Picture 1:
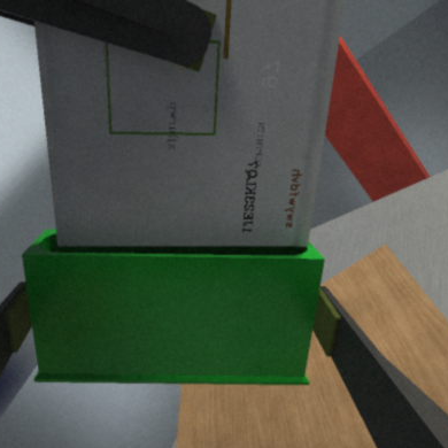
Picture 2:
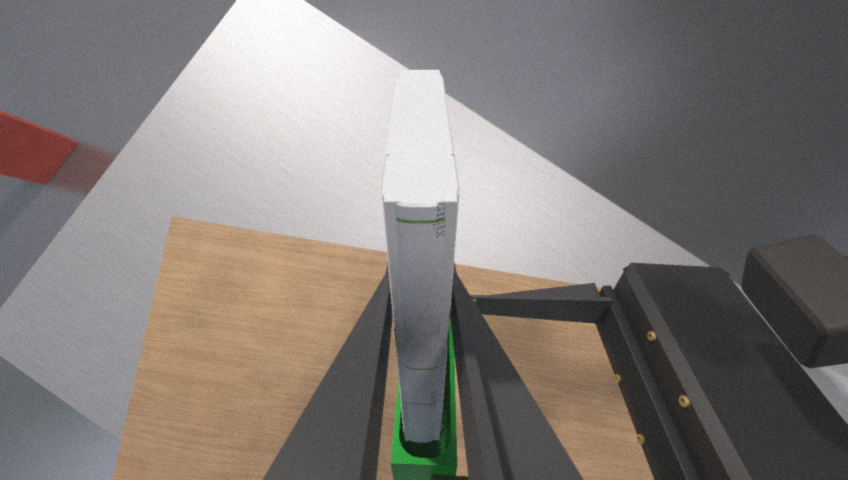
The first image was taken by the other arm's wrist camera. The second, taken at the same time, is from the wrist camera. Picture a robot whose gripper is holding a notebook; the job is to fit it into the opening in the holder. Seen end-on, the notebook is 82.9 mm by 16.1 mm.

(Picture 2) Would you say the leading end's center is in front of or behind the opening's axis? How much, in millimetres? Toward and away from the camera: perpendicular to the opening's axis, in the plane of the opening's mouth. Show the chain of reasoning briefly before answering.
Picture 2: leading end at (421, 352), opening at (427, 358)
Picture 1: leading end at (181, 239), opening at (173, 242)
Let g be the gap along the axis, d the offset away from picture 2's camera, and s the offset to the right in picture 2
s ≈ -2.9 mm
In picture 2 it looks 2.4 mm out along the axis: 0.51 g + 0.86 d + 0.01 s = 2.4
In picture 1 it looks 1.2 mm out along the axis: 0.95 g + 0.01 d - 0.32 s = 1.2
Solving: g = 0.3 mm, d = 2.7 mm
Answer: behind, 2.7 mm
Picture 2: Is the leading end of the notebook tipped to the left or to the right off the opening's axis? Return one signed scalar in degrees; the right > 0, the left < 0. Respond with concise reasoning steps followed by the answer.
Leading end at (421, 352)
50 mm back along its center line: (421, 285)
If it were straight, that would be at (421, 285)
The difference has a component of 0.0 px to the right
At about 2.48 px/mm, that's 0.0 / 2.48 = 0.0 mm
Its rear end leans asin(0.0 / 50) = 0° that way
Answer: 0
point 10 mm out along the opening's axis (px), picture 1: (174, 213)
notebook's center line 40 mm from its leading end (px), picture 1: (184, 113)
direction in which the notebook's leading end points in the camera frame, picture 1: [-0.02, 0.91, 0.41]
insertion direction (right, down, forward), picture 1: [-0.02, 0.91, 0.41]
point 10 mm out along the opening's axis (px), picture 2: (427, 346)
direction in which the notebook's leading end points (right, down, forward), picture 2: [0.00, 0.74, 0.67]
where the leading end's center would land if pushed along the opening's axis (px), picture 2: (421, 353)
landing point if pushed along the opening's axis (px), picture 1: (181, 240)
